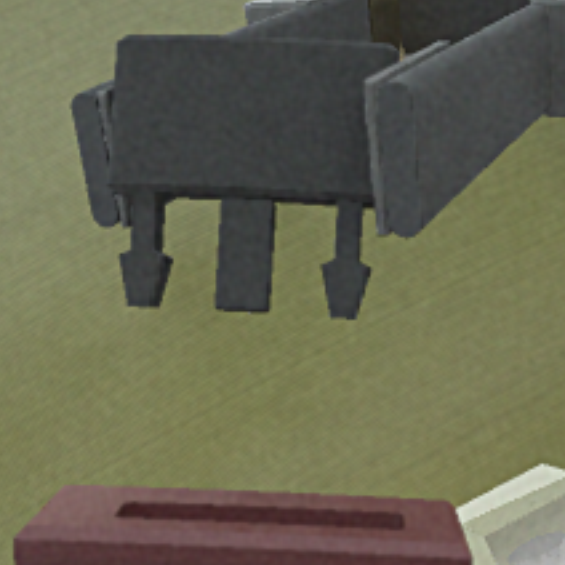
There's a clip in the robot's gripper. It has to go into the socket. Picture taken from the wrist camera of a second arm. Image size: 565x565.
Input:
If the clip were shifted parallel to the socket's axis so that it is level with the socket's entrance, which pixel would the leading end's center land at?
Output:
(239,470)
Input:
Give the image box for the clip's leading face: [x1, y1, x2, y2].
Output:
[126, 306, 356, 319]
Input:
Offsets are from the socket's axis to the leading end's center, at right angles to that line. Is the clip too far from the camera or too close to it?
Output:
Too far from the camera, by 23.8 mm.
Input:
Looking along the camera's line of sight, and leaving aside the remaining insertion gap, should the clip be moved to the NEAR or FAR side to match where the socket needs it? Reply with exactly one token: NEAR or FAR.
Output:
NEAR
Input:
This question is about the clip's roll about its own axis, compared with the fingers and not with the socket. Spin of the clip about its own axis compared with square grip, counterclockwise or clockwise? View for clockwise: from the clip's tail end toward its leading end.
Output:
counterclockwise
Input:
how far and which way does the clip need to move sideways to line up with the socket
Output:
2.9 mm right
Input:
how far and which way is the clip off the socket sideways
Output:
2.9 mm left
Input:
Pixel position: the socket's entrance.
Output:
(260,514)
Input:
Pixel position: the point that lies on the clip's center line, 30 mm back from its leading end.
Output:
(255,102)
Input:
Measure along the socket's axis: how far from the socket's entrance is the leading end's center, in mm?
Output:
22.9 mm
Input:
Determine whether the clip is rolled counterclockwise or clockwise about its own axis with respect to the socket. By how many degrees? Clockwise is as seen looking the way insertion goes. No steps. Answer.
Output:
clockwise, 2°
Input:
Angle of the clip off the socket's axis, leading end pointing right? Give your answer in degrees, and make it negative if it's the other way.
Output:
-2
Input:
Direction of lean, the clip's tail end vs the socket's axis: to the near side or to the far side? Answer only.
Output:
far side
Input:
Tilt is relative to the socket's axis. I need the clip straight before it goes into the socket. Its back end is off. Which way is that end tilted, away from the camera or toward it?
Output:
Away from the camera.
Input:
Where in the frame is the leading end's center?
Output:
(242,312)
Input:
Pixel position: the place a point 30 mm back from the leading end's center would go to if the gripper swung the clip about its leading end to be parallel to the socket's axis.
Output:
(246,99)
